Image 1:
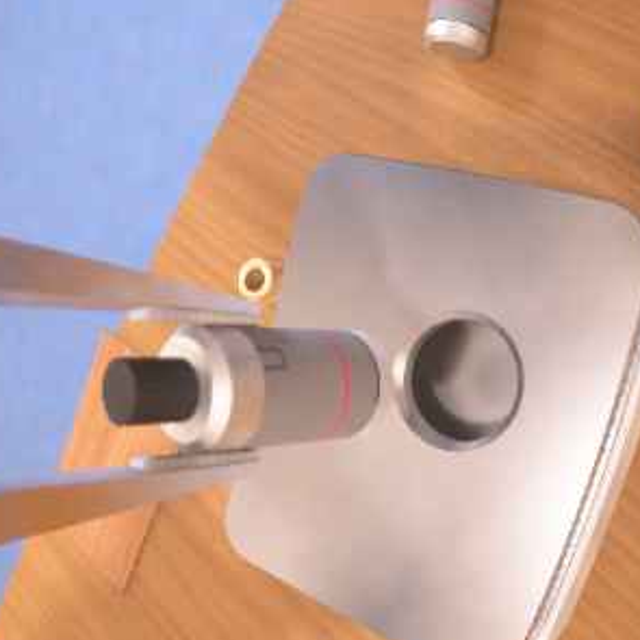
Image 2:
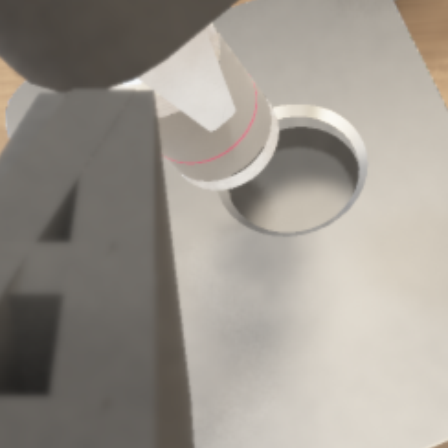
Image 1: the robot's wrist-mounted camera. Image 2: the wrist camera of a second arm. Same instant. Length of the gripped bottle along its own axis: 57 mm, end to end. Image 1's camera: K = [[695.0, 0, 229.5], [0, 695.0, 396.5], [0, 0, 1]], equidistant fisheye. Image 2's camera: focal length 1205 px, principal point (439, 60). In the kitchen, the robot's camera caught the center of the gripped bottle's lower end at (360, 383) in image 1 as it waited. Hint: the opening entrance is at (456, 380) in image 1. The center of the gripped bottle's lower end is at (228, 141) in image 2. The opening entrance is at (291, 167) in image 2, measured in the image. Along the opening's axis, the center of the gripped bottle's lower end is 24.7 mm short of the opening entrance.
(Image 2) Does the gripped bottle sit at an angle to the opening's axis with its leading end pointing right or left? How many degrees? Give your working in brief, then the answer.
Leading end at (228, 141)
10 mm back along its center line: (210, 121)
If it were straight, that would be at (219, 113)
The difference has a component of 10.1 px left
At about 5.37 px/mm, that's 10.1 / 5.37 = 1.9 mm
Its rear end leans asin(1.9 / 10) = 11° that way, so its leading end points right
=> right, 11°

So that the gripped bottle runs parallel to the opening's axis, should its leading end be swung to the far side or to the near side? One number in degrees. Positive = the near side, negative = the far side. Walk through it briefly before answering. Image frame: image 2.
Leading end at (228, 141)
10 mm back along its center line: (210, 121)
If it were straight, that would be at (219, 113)
The difference has a component of 4.0 px to the near side
At about 4.35 px/mm, that's 4.0 / 4.35 = 0.9 mm
Its rear end leans asin(0.9 / 10) = 5° that way, so its leading end points to the far side
=> 5

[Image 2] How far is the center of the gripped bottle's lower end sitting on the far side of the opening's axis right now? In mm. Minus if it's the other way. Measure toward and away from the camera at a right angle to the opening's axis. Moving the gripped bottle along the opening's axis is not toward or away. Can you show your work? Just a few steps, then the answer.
Image 2: leading end at (228, 141), opening at (291, 167)
Image 1: leading end at (360, 383), opening at (456, 380)
Let g be the gap along the axis, d the offset away from image 2's camera, and s the offset to the right in image 2
s ≈ -10.9 mm
In image 2 it looks 8.2 mm out along the axis: 0.52 g + 0.85 d + 0.03 s = 8.2
In image 1 it looks 20.1 mm out along the axis: 0.36 g - 0.35 d - 0.87 s = 20.1
Solving: g = 24.6 mm, d = -5.0 mm
=> -5.0

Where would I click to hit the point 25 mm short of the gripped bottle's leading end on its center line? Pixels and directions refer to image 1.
(270, 386)

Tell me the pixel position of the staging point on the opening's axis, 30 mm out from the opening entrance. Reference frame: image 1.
(400, 380)

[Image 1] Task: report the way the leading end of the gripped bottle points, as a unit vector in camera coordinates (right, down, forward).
[0.78, -0.04, 0.62]

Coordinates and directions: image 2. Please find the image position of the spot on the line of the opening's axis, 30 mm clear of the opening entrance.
(272, 90)

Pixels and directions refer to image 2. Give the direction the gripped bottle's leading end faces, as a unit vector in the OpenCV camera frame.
[0.18, 0.44, 0.88]

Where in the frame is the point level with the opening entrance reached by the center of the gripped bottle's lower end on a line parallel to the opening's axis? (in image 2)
(248, 202)

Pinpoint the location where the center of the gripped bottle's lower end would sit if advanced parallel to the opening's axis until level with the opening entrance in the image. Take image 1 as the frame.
(409, 383)
